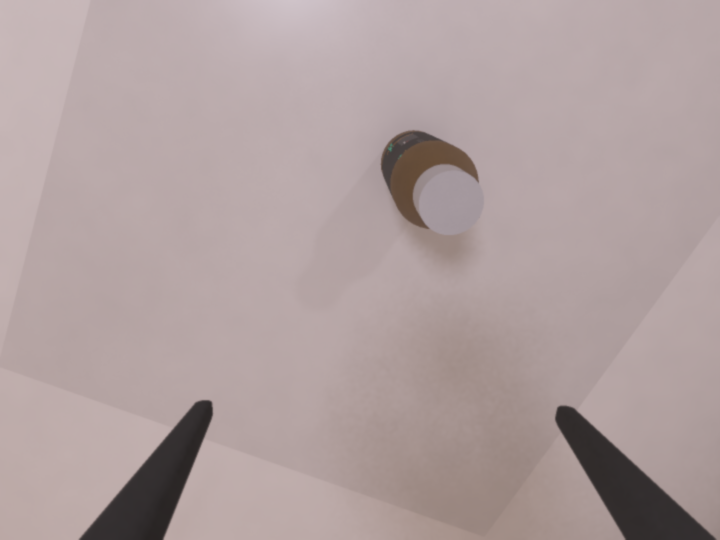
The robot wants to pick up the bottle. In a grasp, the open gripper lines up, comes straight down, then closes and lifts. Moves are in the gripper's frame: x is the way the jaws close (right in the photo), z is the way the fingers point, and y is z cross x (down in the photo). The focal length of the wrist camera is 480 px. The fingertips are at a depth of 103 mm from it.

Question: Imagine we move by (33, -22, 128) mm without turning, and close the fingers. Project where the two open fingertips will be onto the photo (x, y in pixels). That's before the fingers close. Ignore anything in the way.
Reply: (359, 195) and (521, 200)

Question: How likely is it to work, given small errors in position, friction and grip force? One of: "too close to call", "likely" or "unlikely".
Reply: likely

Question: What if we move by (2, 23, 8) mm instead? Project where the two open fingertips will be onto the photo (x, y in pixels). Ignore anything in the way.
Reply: (235, 469) and (534, 472)

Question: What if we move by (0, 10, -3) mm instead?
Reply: (210, 455) and (552, 459)
